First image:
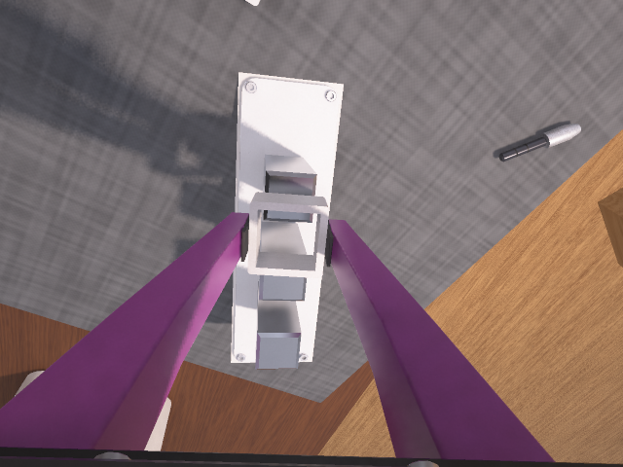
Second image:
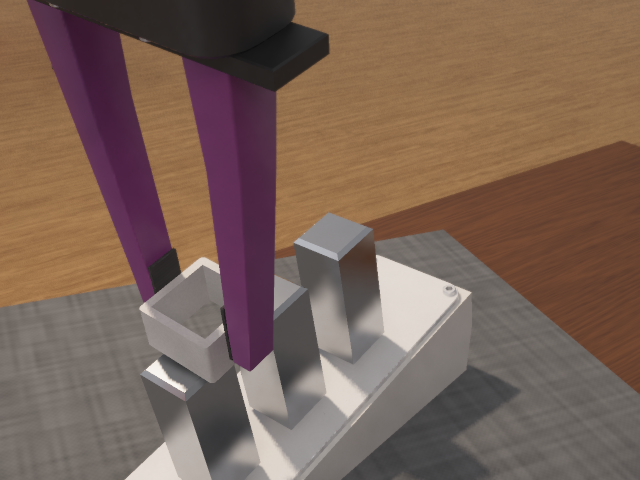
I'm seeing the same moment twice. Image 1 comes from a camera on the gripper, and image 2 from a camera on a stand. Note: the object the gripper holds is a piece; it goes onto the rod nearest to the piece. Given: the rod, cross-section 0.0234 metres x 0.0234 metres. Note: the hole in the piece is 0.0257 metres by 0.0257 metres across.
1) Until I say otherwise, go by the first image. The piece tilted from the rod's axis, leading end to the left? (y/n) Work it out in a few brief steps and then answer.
Leading end at (288, 227)
10 mm back along its center line: (287, 234)
If it were straight, that would be at (290, 235)
The difference has a component of 2.0 px to the left
At about 2.28 px/mm, that's 2.0 / 2.28 = 0.9 mm
Its rear end leans asin(0.9 / 10) = 5° that way, so its leading end points to the right
Answer: no
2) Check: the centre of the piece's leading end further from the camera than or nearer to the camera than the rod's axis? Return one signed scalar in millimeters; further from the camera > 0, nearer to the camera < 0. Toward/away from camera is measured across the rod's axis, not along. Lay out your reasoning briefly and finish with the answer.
The first image: leading end at (288, 227), rod at (290, 198)
The second image: leading end at (211, 335), rod at (185, 362)
Let g be the gap along the axis, d the offset away from the first image's camera, and s the offset to the right in the first image
s ≈ -4.3 mm
In the first image it looks 12.8 mm out along the axis: 0.25 g + 0.97 d + 0.05 s = 12.8
In the second image it looks 6.2 mm out along the axis: 0.72 g + 0.53 d + 0.44 s = 6.2
Solving: g = 1.7 mm, d = 13.0 mm
Answer: 13.0
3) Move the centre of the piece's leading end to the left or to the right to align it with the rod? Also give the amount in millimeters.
right, 4.3 mm
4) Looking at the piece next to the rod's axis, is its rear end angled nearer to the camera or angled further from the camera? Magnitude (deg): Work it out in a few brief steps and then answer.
If it were straight, the piece would be seen about 19° from end-on
It's seen about 18° from end-on
Its rear end leans 19 - 18 = 1° nearer to the camera, so its leading end points further from the camera
Answer: nearer, 1°
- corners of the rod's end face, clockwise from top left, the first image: (269, 175), (313, 178), (309, 220), (267, 217)
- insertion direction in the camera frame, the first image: [-0.13, -0.33, 0.94]
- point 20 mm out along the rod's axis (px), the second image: (172, 321)
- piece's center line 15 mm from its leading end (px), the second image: (205, 306)
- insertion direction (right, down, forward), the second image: [0.12, 0.78, 0.61]
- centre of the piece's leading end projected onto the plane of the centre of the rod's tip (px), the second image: (212, 338)
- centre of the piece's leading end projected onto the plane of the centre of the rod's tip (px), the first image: (288, 226)
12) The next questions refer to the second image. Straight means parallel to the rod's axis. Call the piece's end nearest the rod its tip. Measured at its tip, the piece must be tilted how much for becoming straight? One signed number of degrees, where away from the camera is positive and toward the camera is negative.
-4°
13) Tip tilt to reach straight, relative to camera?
4° toward the camera.
